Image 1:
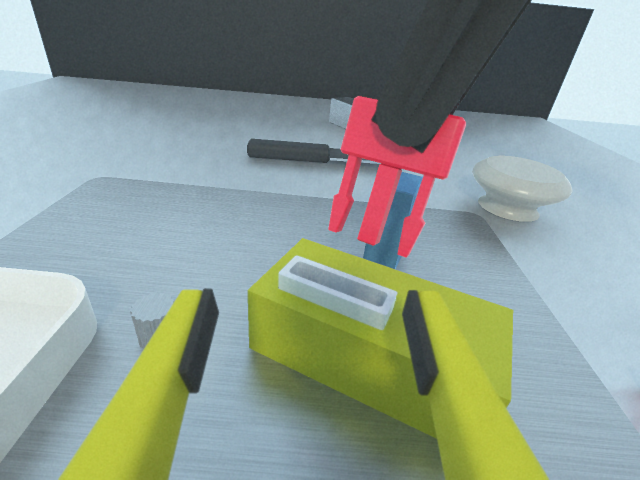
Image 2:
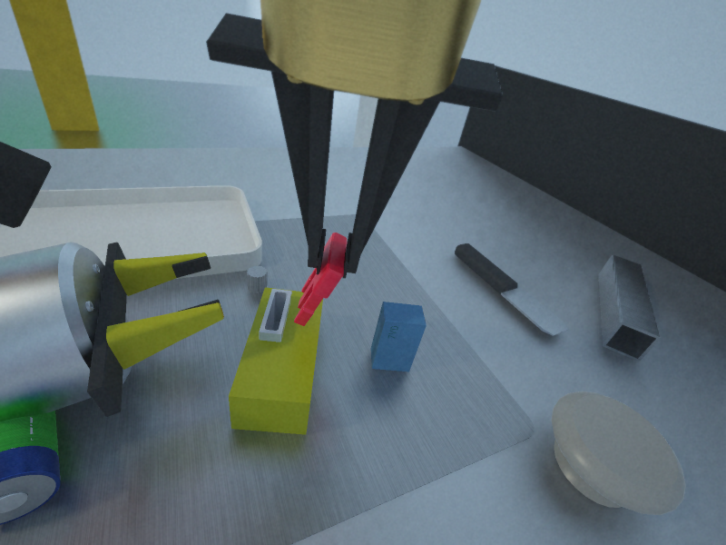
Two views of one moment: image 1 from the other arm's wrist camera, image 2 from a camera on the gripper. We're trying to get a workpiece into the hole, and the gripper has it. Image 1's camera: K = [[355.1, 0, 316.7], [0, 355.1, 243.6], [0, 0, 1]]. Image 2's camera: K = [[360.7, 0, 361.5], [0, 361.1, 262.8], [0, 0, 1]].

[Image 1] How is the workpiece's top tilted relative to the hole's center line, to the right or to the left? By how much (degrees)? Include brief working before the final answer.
Bottom at [368, 241]
30 mm back along its center line: [392, 162]
If it were straight, that would be at [382, 165]
The difference has a component of 10.3 px to the right
At about 2.97 px/mm, that's 10.3 / 2.97 = 3.5 mm
Its top leans asin(3.5 / 30) = 7° that way, so its bottom points to the left
So: 7° right
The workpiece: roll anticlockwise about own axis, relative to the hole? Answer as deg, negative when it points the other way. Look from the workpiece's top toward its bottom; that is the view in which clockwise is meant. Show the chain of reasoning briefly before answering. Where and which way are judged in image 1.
Across its bottom, its midline runs from [331, 228] to [408, 256]
Matched to the hole, that would run from [330, 228] to [408, 255]
So it's rolled about 1° clockwise
So: -1
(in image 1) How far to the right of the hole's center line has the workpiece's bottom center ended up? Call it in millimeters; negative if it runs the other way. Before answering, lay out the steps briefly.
Bottom at [368, 241], hole at [337, 282]
Gap along the axis ≈ 9.4 mm
Pushed straight in, it lands at [364, 262]
Its miss has a component of 23.1 px to the right
Scale that way ≈ 2.7 px/mm
Offset = 23.1 / 2.7 = 8.6 mm
So: 8.6
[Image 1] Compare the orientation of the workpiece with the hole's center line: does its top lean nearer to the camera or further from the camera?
further
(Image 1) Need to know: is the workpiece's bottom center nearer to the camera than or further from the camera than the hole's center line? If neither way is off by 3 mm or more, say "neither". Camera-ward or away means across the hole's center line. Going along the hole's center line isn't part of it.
further
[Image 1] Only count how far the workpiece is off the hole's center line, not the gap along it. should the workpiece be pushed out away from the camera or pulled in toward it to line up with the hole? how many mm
pulled in toward the camera, 15.4 mm
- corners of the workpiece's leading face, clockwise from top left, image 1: [327, 229], [334, 228], [409, 254], [406, 257]
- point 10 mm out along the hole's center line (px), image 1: [340, 259]
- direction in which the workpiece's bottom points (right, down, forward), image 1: [-0.25, 0.93, 0.25]
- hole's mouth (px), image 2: [276, 309]
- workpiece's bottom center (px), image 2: [303, 306]
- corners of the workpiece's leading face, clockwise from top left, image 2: [302, 288], [311, 292], [304, 326], [293, 322]
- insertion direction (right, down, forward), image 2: [-0.16, 0.80, 0.57]
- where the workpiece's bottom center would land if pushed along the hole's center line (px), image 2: [302, 317]
